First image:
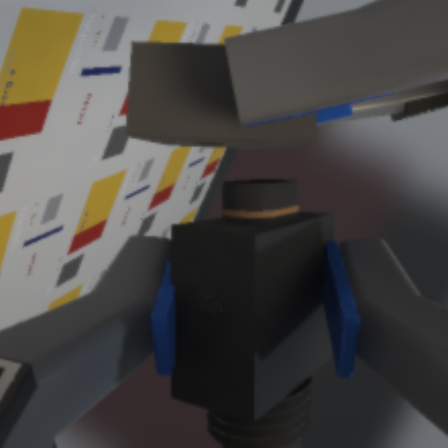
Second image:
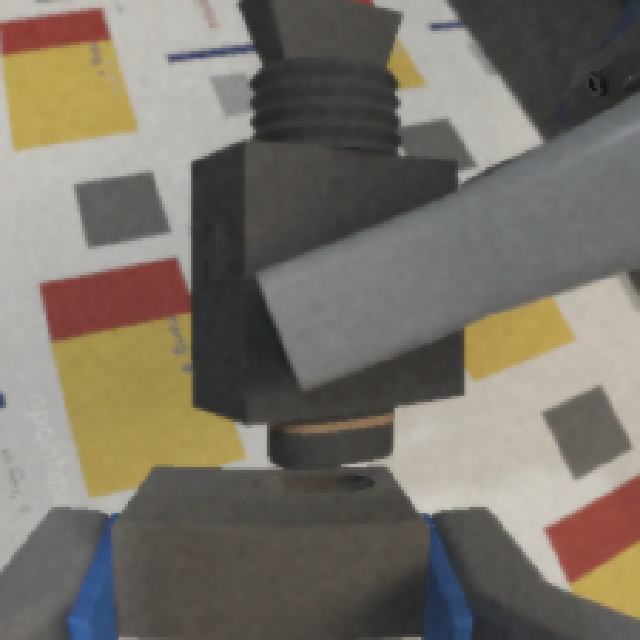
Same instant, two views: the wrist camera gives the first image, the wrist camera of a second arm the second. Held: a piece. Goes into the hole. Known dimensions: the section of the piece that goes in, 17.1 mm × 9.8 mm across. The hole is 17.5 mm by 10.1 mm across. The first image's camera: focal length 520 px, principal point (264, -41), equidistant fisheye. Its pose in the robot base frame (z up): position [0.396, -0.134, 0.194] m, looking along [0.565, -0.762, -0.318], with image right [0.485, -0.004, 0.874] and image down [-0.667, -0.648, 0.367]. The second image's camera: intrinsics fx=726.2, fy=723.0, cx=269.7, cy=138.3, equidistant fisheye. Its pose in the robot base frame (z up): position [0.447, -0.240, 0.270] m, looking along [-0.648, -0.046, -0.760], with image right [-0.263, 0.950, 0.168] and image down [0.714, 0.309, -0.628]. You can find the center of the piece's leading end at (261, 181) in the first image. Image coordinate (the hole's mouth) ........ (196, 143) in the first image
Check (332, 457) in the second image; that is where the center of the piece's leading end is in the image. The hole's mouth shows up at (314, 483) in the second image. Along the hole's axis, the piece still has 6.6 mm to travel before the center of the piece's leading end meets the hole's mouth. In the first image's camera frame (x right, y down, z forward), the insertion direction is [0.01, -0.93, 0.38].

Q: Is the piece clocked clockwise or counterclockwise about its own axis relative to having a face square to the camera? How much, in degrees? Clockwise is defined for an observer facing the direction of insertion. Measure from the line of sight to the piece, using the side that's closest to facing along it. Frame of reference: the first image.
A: counterclockwise, 28 degrees

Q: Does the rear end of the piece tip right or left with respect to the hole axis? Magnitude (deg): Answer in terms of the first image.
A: 0 degrees

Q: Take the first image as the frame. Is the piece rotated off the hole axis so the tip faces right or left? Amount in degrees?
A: 0 degrees

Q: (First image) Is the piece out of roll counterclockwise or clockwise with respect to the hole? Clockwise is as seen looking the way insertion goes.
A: counterclockwise

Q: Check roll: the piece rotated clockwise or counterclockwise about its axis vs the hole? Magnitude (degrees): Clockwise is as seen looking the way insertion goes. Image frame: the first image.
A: counterclockwise, 29 degrees

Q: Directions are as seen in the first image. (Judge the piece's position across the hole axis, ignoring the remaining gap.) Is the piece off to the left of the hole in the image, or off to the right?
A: It's off to the right.

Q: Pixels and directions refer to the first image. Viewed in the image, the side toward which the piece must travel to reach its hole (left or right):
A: Left

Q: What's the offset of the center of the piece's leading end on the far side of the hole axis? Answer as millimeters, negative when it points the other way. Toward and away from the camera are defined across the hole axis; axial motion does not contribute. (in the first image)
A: -2

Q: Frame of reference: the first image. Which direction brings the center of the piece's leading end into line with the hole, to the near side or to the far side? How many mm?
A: far side, 2 mm

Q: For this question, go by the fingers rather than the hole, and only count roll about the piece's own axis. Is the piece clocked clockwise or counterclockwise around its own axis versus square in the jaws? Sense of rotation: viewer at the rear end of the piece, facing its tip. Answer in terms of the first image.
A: counterclockwise

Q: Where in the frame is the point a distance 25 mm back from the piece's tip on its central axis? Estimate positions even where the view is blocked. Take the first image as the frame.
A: (260, 314)

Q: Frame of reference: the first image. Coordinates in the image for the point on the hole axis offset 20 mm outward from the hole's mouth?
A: (194, 251)

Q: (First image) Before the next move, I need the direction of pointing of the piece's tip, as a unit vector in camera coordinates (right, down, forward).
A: [0.01, -0.93, 0.37]

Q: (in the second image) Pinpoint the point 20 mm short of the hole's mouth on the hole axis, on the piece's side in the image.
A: (314, 348)

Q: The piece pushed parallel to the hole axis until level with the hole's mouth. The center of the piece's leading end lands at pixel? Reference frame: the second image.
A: (332, 505)

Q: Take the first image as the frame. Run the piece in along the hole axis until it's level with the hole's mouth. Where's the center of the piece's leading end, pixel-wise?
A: (261, 145)
